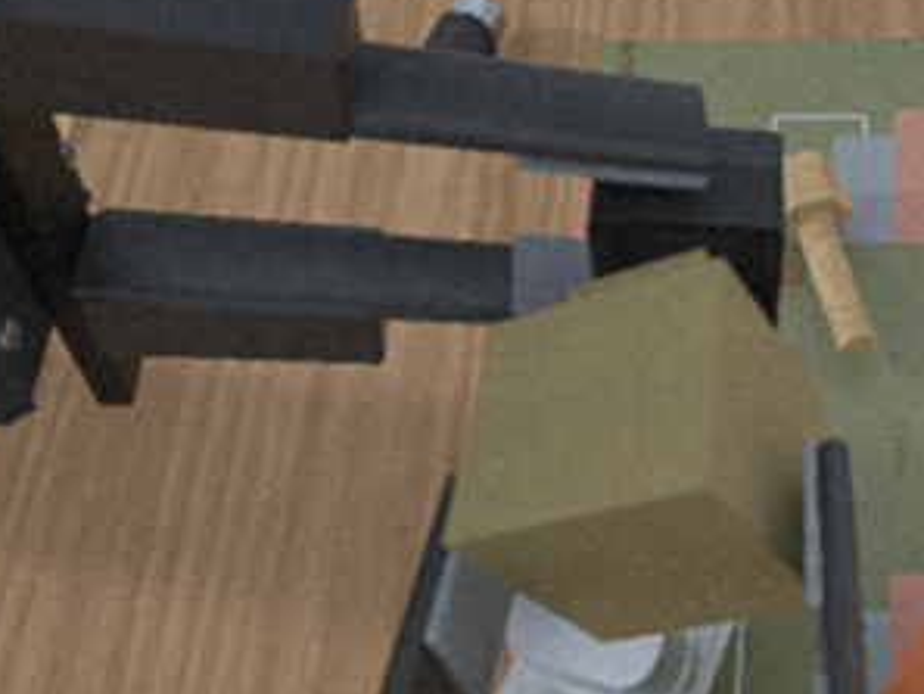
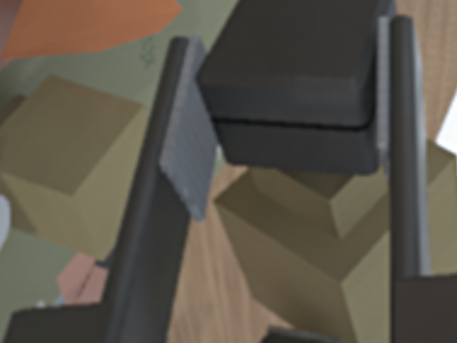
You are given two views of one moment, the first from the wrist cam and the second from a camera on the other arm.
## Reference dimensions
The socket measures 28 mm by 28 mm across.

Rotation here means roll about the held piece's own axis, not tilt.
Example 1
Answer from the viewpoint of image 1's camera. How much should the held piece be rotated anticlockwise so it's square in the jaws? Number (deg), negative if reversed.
-17

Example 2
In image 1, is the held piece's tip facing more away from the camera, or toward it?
away

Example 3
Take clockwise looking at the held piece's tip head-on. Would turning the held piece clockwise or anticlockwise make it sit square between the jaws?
anticlockwise

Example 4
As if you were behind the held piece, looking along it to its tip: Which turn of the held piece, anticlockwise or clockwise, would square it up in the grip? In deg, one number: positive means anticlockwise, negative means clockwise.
-17

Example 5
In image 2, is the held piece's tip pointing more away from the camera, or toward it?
toward
